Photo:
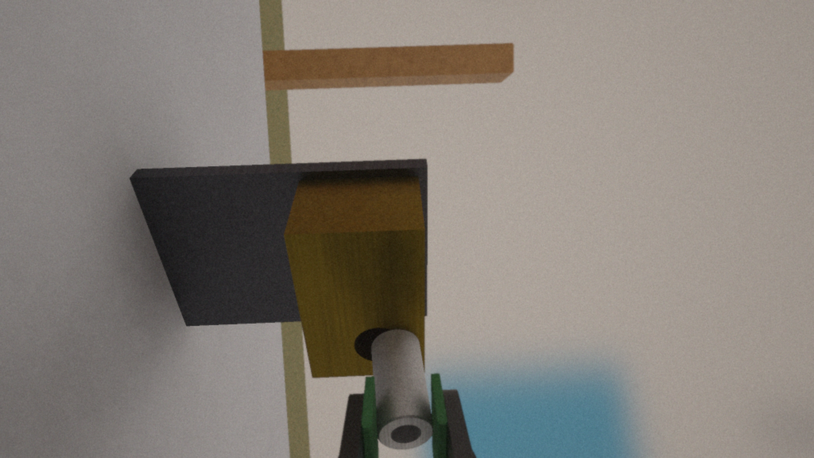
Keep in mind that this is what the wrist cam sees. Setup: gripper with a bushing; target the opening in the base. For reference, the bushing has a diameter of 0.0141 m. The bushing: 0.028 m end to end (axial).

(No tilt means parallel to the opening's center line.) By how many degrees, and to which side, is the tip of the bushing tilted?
4° to the left

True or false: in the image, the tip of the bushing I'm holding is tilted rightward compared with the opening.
False

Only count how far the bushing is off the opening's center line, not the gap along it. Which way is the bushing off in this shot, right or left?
It's off to the right.

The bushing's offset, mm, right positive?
4.9 mm
